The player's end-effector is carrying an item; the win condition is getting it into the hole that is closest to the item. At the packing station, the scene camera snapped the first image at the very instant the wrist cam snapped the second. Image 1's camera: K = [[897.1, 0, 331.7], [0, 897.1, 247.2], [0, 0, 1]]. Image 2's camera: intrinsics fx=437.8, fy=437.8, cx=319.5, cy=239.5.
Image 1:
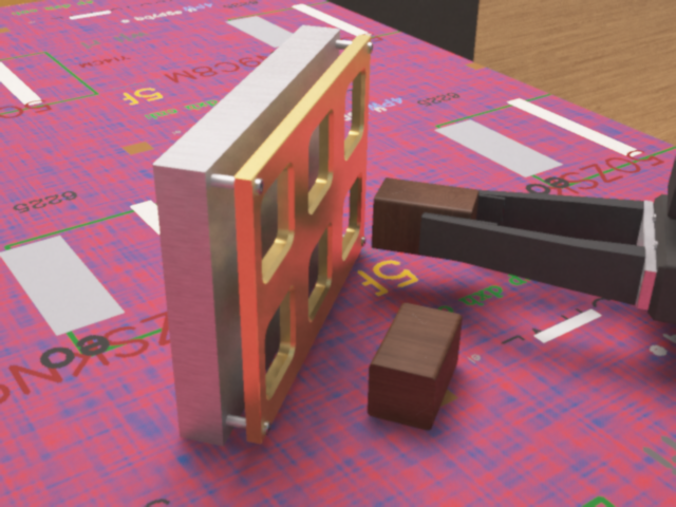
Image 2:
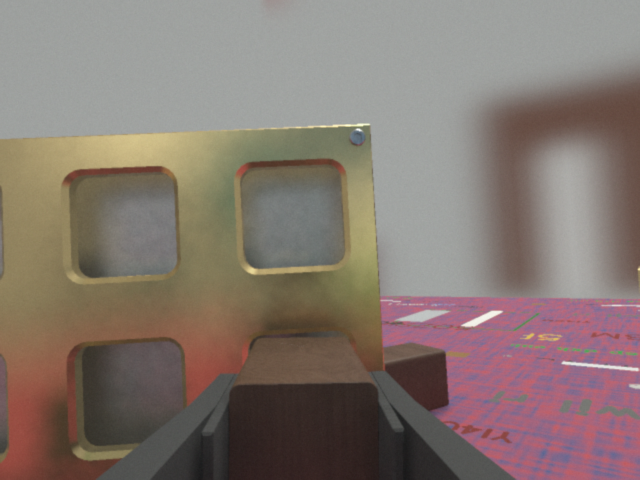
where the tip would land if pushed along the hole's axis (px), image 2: (301,373)
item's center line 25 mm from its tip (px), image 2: (302,410)
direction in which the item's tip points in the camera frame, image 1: [-0.96, -0.15, 0.23]
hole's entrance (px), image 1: (352,216)
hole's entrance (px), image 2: (301,386)
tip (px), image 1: (378,212)
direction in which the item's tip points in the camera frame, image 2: [-0.05, 0.04, 1.00]

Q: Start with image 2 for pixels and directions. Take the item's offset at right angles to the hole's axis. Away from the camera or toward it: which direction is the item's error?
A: Toward the camera.

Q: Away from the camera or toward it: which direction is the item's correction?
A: Away from the camera.
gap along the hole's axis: 15.6 mm
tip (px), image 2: (302,385)
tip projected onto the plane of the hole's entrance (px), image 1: (352,208)

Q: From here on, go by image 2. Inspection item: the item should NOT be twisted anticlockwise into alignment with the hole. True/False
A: False

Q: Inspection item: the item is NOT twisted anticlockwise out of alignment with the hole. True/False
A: True
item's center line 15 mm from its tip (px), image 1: (403,215)
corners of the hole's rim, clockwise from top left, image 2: (246,337), (350,330), (356,435), (251,443)
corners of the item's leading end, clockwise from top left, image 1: (386,175), (383,225), (370,249), (373,198)
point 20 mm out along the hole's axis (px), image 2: (301,404)

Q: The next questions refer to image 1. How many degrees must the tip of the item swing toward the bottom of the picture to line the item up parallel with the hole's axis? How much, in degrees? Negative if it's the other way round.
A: 0
